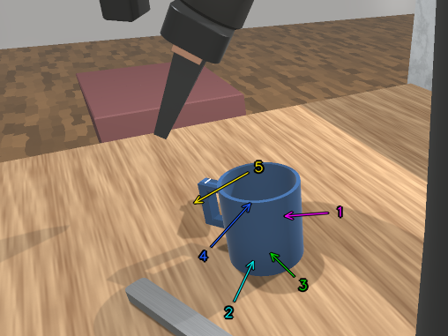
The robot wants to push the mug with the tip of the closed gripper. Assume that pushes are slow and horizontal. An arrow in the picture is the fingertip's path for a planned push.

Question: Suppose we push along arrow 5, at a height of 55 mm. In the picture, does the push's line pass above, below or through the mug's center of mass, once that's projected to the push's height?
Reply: Above it

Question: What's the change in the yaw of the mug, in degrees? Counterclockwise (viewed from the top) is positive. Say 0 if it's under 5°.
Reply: 27
